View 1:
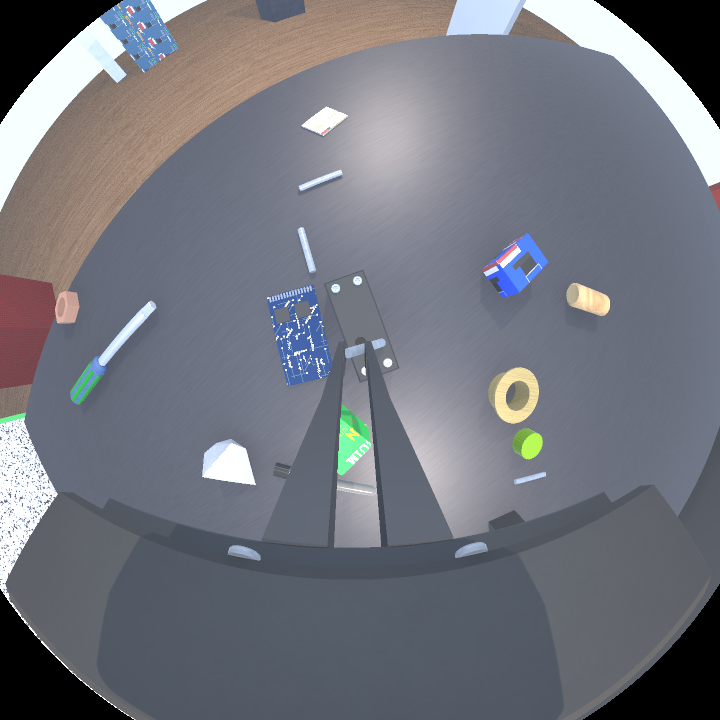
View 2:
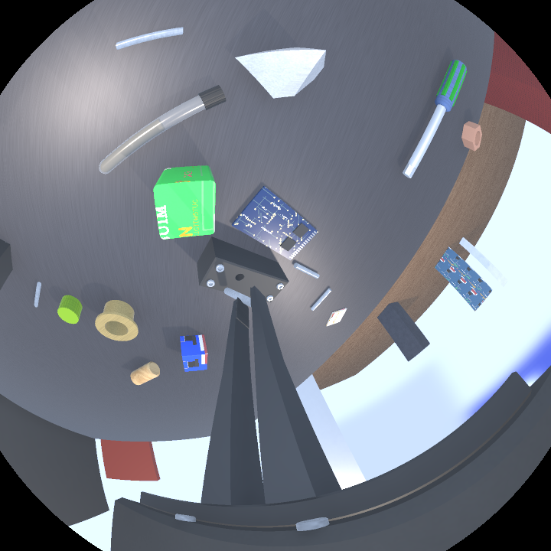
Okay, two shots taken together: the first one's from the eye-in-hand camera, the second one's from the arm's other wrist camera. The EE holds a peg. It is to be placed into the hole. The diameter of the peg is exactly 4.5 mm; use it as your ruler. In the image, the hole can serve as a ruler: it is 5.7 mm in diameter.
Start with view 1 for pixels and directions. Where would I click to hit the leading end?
(382, 342)
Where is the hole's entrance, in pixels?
(360, 342)
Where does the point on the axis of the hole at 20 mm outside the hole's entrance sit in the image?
(361, 341)
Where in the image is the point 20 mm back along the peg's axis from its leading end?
(363, 348)
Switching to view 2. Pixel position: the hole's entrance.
(239, 277)
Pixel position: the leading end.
(227, 290)
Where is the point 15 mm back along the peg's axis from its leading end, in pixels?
(238, 296)
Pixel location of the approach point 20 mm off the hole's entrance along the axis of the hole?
(247, 300)
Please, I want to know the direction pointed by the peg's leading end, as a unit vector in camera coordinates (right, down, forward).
[-0.64, -0.15, 0.75]
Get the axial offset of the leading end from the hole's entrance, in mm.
3.1
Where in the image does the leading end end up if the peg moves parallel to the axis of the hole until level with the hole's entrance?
(226, 287)
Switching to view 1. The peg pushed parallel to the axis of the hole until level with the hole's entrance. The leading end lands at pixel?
(381, 342)
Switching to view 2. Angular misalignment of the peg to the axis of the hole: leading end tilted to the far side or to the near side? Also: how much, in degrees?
25° to the far side
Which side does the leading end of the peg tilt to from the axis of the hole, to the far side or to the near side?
Far side
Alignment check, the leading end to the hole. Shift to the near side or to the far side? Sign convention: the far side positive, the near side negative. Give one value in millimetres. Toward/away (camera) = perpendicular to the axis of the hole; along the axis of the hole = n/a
-5.4
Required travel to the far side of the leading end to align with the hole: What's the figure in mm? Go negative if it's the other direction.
-5.4
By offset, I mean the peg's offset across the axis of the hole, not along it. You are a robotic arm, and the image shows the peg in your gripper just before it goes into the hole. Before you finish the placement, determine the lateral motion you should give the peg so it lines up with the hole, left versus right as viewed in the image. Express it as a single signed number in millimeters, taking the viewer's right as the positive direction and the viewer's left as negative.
+10.3 mm
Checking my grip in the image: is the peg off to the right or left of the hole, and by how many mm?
Left, 10.3 mm
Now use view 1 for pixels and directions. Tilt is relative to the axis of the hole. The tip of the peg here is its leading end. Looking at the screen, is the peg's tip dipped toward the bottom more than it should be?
No
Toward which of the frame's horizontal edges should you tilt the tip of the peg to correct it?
Toward the bottom edge
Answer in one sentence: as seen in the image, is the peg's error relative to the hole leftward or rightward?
Its error is rightward.
